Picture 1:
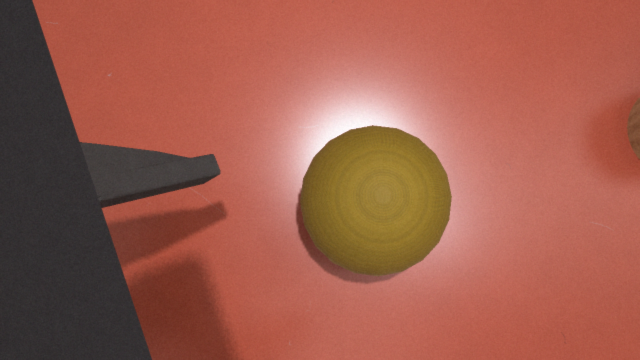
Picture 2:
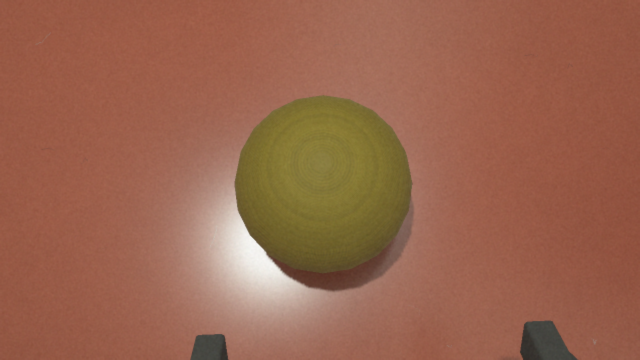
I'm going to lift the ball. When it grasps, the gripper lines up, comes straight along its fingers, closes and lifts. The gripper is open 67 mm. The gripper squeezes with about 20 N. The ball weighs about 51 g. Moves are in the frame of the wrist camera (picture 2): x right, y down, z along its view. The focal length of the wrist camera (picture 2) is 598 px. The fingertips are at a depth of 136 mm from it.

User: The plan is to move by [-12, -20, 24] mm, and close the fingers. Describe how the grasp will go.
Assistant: The fingers miss it, and close on air.
